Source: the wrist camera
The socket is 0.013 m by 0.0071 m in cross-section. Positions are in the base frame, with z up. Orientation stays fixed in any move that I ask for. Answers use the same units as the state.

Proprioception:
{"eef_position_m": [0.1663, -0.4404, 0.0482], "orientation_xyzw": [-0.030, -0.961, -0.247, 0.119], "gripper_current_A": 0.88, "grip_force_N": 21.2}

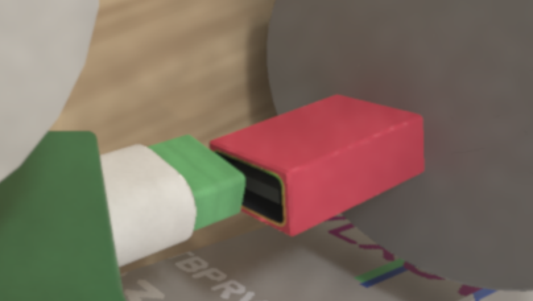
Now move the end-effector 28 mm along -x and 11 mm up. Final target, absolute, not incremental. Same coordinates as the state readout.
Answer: [0.1383, -0.4404, 0.0592]
